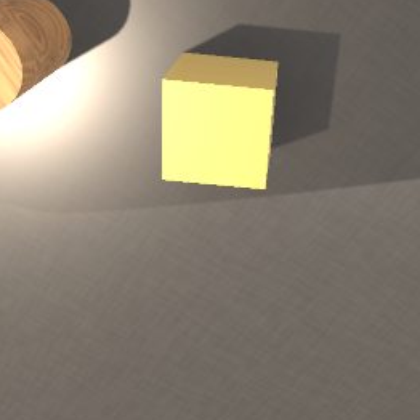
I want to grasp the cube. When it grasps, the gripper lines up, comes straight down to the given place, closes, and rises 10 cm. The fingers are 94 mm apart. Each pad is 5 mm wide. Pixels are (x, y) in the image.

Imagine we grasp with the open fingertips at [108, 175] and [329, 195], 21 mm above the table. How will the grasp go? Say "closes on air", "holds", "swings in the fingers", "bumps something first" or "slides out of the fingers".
closes on air
